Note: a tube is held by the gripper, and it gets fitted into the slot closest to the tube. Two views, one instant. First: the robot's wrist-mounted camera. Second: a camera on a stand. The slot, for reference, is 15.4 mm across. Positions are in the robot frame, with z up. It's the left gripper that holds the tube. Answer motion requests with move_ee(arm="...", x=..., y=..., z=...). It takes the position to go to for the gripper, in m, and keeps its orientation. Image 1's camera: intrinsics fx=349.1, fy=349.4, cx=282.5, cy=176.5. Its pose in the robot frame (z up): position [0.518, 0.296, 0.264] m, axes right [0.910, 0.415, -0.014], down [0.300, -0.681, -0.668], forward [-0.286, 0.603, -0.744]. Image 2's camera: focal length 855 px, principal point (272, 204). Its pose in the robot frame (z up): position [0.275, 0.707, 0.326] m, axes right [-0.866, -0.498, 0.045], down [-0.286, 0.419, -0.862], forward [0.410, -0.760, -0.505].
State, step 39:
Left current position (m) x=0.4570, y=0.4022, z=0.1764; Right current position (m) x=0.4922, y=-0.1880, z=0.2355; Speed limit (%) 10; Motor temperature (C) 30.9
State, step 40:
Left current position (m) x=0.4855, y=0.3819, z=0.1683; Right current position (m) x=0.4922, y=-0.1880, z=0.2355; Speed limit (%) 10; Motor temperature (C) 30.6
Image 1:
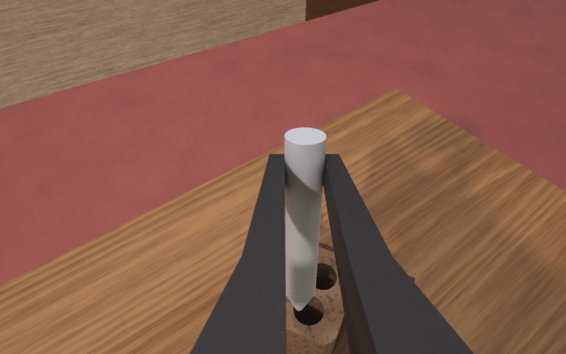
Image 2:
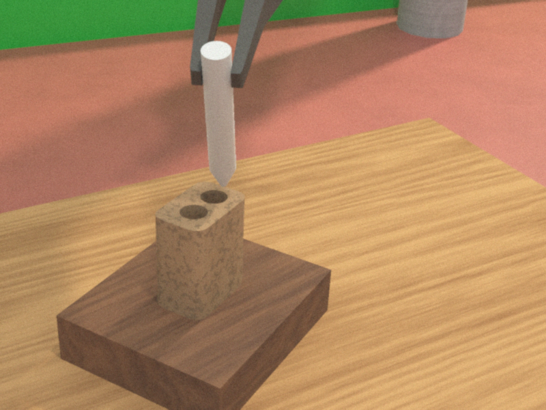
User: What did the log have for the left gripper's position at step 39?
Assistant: x=0.4570, y=0.4022, z=0.1764
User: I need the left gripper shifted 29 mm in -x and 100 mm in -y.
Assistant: move_ee(arm="left", x=0.4565, y=0.2819, z=0.1683)
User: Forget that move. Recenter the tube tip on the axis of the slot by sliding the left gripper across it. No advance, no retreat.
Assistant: move_ee(arm="left", x=0.4894, y=0.3856, z=0.1683)
